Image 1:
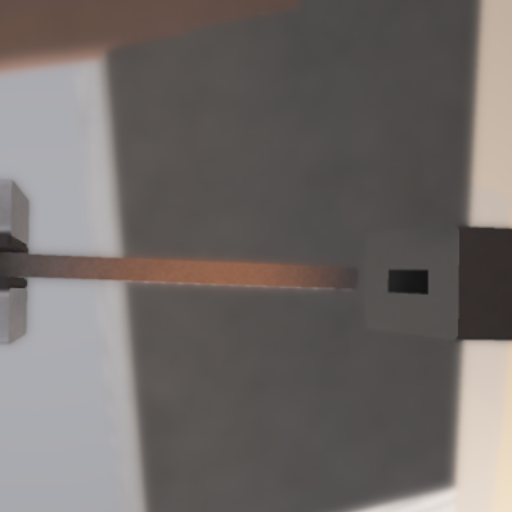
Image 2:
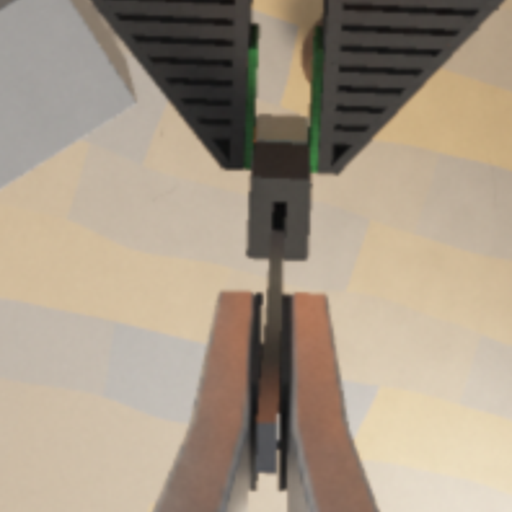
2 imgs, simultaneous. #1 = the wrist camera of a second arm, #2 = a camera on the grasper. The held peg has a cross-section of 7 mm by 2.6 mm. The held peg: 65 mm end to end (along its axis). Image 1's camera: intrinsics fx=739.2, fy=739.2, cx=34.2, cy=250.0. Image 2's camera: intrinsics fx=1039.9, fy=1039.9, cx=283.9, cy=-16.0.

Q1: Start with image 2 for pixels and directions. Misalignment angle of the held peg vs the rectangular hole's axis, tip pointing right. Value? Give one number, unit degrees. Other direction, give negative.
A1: 0.7

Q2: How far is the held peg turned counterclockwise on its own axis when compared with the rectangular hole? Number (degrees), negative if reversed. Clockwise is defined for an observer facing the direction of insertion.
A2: 1.2

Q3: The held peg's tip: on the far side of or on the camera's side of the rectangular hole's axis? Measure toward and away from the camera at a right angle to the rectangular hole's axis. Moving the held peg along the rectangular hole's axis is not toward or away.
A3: far side
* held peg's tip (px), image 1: [340, 278]
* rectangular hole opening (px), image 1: [407, 281]
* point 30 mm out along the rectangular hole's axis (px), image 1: [158, 274]
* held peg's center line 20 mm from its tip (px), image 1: [180, 272]
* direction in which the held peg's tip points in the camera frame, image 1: [0.99, 0.04, 0.15]
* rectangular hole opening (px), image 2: [279, 219]
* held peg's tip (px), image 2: [277, 248]
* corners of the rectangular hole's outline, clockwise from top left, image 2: [272, 201], [287, 202], [285, 237], [270, 237]
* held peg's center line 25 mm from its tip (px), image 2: [274, 307]
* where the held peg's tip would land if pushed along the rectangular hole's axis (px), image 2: [277, 235]
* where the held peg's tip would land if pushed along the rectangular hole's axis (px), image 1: [389, 280]
